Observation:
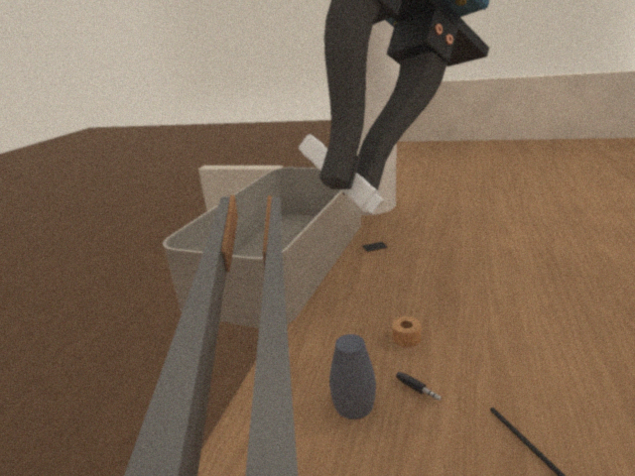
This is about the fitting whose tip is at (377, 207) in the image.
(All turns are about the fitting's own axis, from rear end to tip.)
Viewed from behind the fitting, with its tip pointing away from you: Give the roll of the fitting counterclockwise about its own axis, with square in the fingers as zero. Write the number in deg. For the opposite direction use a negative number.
7
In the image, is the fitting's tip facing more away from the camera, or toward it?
Toward
